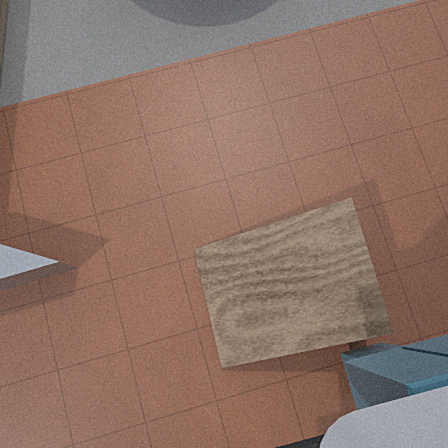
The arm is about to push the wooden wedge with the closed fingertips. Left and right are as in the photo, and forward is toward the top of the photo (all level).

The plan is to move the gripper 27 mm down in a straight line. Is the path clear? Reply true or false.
false
